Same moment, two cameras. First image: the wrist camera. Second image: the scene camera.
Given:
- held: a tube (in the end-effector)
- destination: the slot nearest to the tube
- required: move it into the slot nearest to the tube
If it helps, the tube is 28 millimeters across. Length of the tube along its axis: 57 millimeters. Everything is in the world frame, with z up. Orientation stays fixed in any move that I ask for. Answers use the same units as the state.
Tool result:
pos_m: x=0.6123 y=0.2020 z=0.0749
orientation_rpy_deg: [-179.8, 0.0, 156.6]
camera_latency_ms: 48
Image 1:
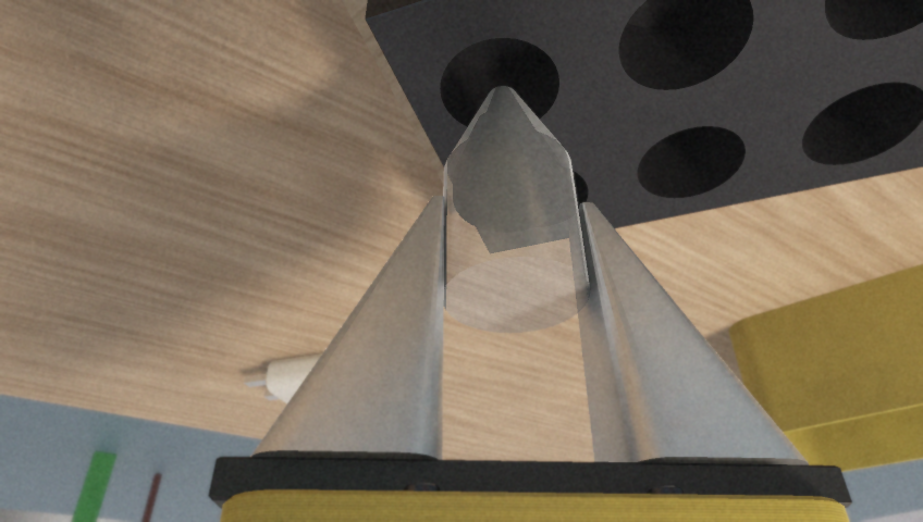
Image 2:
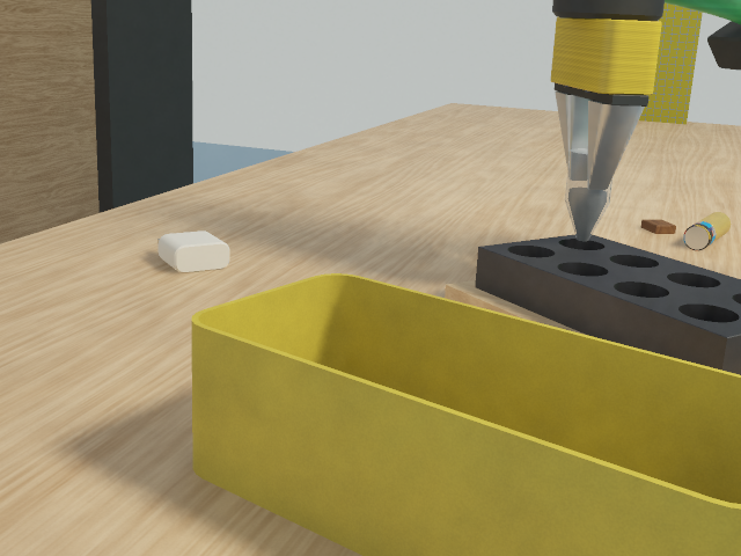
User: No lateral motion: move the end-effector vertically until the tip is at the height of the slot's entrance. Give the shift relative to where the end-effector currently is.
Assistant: x=0.0000 y=0.0000 z=-0.0030

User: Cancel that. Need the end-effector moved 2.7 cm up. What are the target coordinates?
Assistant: x=0.6123 y=0.2020 z=0.1019
